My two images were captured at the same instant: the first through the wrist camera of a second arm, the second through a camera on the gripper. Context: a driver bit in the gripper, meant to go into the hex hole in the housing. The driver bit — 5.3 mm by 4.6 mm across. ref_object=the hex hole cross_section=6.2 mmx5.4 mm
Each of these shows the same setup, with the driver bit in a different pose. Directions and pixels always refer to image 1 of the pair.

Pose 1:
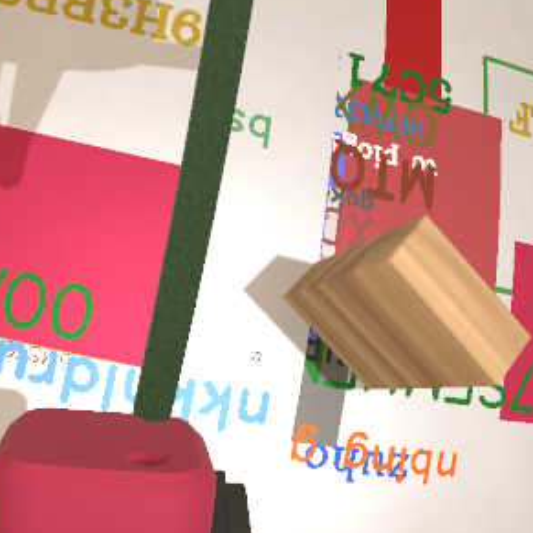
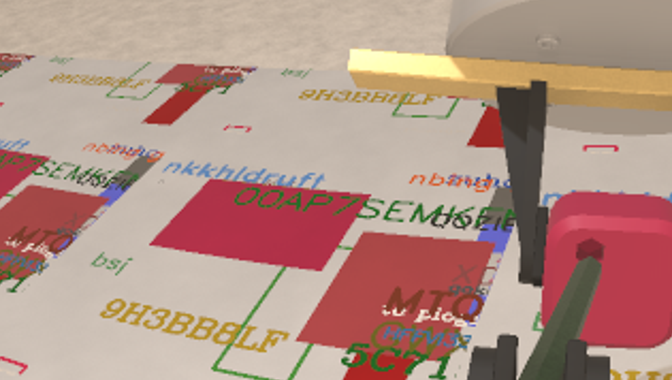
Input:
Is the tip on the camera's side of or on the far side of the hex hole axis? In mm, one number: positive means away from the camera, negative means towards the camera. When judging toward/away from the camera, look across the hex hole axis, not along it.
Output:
1
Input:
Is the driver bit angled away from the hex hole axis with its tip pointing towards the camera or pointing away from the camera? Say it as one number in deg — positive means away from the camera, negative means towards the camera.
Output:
12
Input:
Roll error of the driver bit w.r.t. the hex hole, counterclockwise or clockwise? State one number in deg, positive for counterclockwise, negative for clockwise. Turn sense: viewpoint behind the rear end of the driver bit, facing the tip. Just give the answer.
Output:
0

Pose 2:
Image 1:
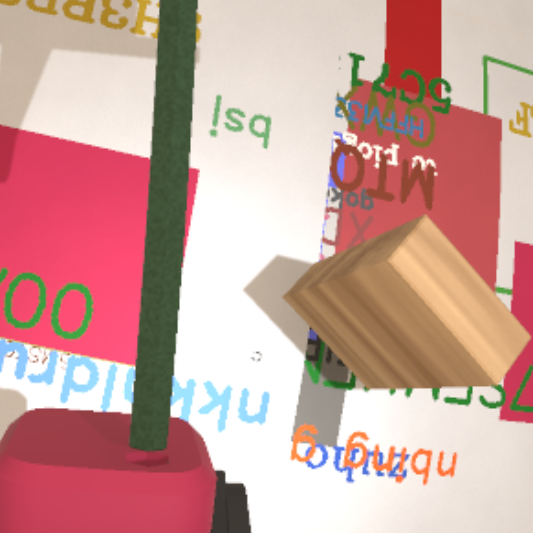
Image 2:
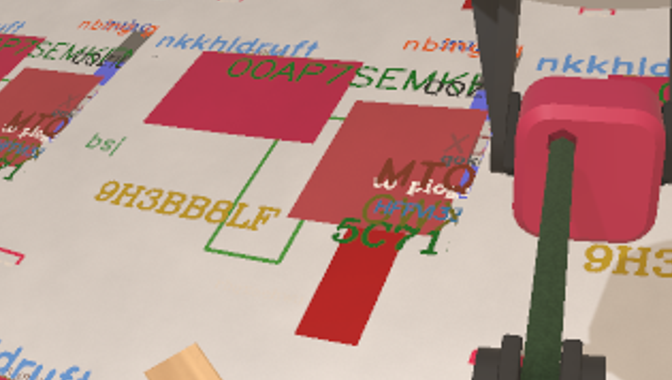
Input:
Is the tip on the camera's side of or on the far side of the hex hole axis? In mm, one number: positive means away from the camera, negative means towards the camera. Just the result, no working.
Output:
0
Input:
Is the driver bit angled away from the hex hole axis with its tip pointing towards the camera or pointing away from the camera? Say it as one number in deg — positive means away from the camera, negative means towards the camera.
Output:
0
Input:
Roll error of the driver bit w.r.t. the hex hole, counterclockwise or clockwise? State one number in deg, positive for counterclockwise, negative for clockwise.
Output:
0
